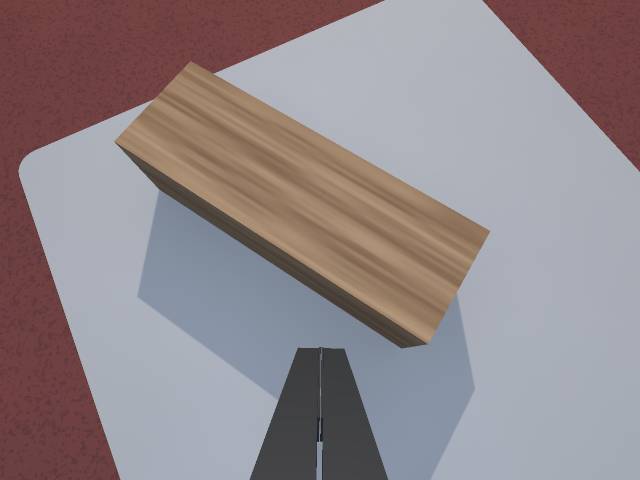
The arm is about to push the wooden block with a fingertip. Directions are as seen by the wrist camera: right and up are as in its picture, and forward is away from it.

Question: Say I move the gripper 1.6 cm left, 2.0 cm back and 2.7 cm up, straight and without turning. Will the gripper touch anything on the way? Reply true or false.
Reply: false
